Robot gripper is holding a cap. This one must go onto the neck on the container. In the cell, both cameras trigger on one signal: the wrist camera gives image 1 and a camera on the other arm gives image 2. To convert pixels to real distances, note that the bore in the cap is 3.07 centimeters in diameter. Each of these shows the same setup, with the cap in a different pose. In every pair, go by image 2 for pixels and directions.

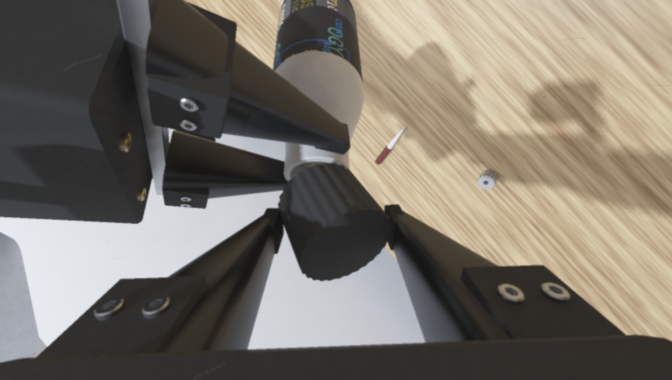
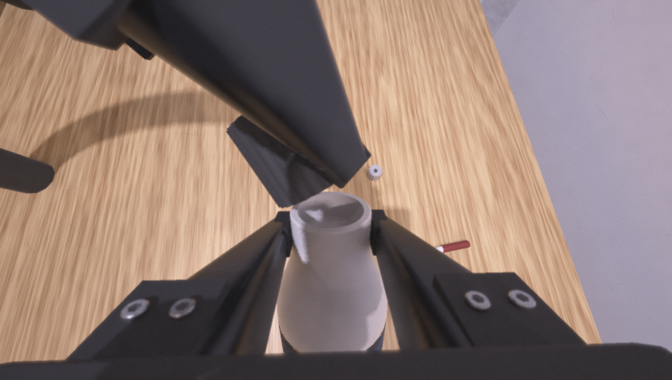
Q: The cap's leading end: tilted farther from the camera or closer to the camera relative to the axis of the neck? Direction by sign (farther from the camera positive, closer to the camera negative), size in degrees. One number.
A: -11

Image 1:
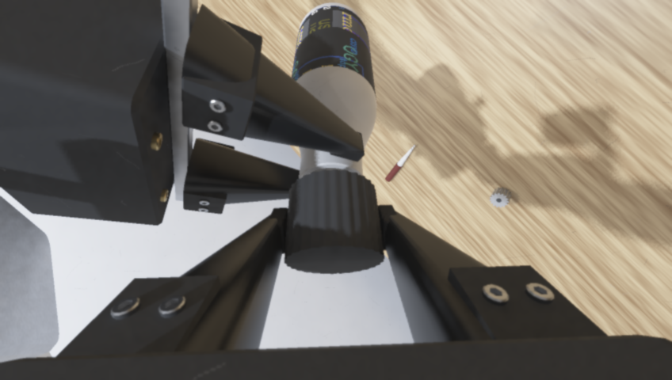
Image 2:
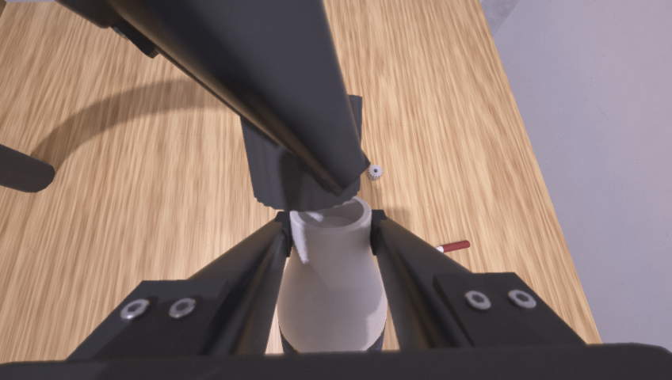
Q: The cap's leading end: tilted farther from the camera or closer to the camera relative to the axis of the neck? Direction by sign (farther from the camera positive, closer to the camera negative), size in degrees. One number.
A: -2

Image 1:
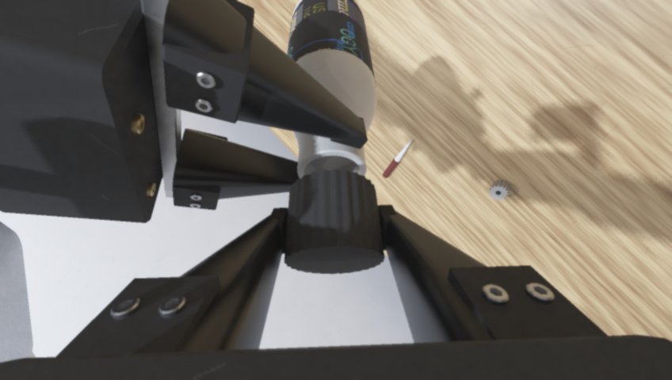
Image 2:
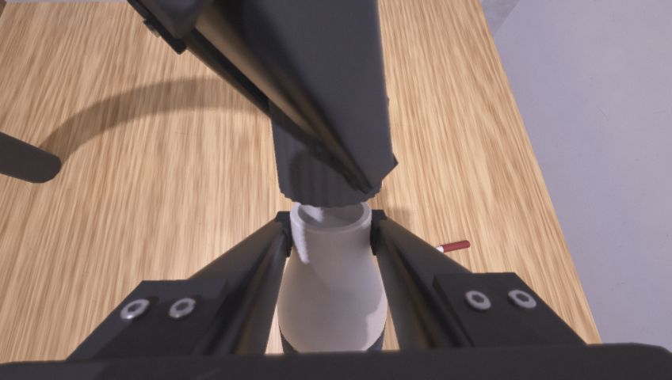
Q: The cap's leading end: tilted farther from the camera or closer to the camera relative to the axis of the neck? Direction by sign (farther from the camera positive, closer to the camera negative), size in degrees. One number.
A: 0

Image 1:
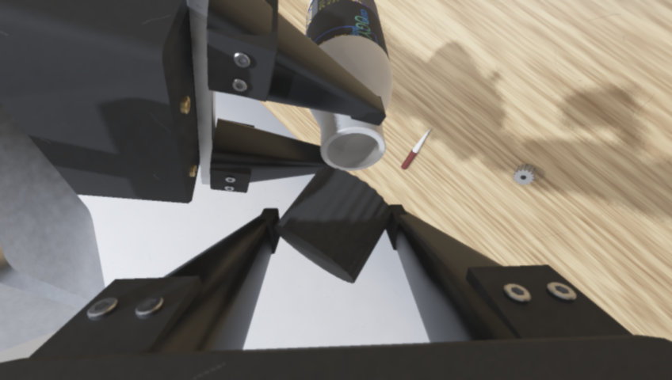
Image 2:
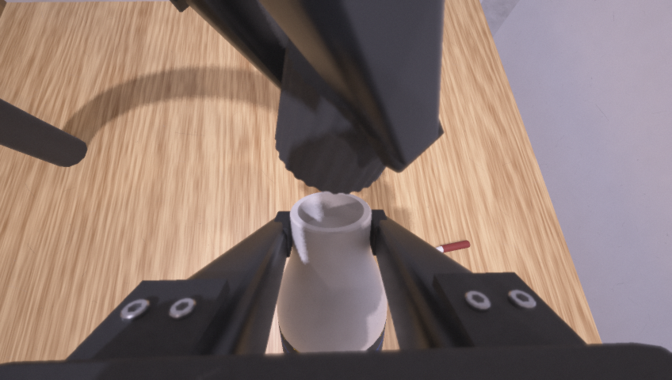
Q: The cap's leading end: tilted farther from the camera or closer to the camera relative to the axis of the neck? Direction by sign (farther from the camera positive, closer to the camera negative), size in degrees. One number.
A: +31

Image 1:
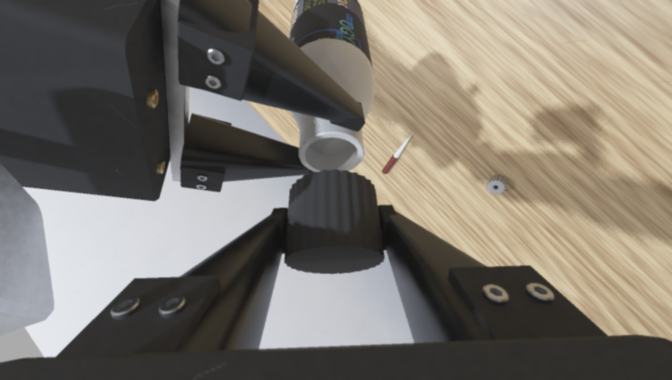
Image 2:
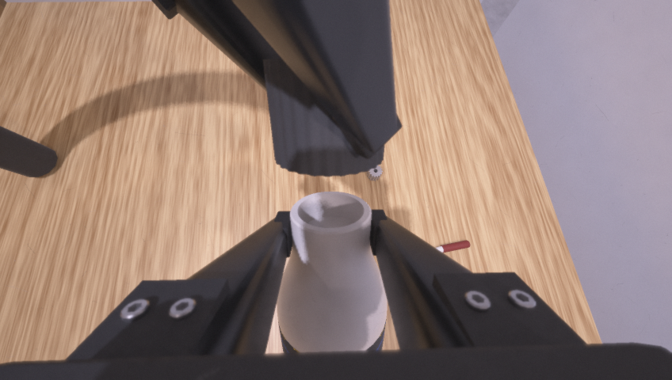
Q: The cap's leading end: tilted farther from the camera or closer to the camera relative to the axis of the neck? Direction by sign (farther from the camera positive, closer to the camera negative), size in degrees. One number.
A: 0
